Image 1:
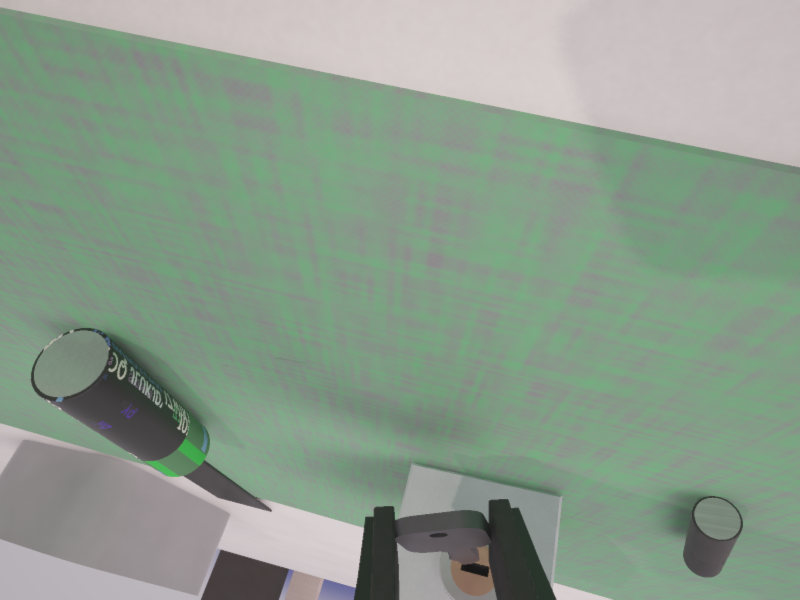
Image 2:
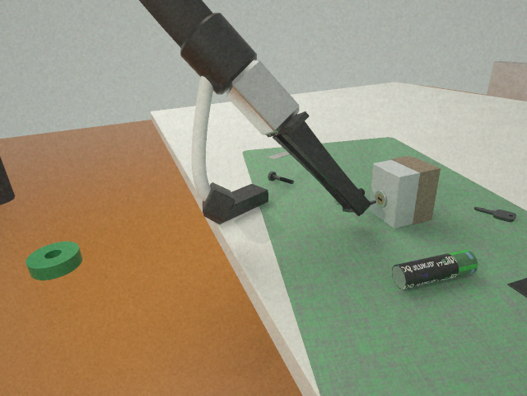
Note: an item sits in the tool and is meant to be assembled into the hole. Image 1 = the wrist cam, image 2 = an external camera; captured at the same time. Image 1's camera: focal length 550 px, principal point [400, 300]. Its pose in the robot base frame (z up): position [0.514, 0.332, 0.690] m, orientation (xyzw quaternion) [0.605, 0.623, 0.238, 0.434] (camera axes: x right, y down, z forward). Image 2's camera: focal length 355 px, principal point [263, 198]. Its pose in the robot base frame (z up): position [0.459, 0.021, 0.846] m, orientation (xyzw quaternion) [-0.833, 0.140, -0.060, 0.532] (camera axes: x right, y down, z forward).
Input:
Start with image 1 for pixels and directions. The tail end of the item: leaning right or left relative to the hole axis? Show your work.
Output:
Tip at [466, 558]
30 mm back along its center line: [444, 533]
If it were straight, that would be at [460, 536]
The difference has a component of 16.3 px left
At about 4.49 px/mm, that's 16.3 / 4.49 = 3.6 mm
Its tail end leans asin(3.6 / 30) = 7° that way, so its tip points right
So: Left

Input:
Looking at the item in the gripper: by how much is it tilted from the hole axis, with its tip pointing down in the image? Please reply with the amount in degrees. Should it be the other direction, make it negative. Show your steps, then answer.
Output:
Tip at [466, 558]
30 mm back along its center line: [444, 533]
If it were straight, that would be at [460, 536]
The difference has a component of 3.6 px up in the image
At about 4.8 px/mm, that's 3.6 / 4.8 = 0.8 mm
Its tail end leans asin(0.8 / 30) = 2° that way, so its tip points down in the image
So: 2

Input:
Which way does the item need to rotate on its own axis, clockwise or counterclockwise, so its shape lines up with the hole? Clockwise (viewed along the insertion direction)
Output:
Clockwise

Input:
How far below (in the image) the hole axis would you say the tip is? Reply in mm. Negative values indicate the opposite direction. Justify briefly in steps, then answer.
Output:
Tip at [466, 558], hole at [475, 568]
Gap along the axis ≈ 7.3 mm
Pushed straight in, it lands at [468, 563]
Its miss has a component of 5.3 px up in the image
Scale that way ≈ 3.98 px/mm
Offset = 5.3 / 3.98 = 1.3 mm
So: -1.3
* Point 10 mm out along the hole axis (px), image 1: [473, 562]
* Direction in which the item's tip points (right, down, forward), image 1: [0.26, 0.56, 0.79]
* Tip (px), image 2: [375, 201]
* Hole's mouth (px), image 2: [379, 199]
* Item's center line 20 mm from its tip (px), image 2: [361, 205]
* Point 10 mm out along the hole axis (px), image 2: [372, 200]
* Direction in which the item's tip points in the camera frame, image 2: [0.89, -0.22, 0.39]
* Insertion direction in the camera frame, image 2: [0.94, -0.18, 0.28]
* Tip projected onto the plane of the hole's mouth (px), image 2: [381, 200]

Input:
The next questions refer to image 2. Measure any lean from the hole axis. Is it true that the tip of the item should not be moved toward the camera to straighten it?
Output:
No

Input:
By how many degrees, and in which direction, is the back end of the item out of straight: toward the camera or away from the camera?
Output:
6°, toward the camera
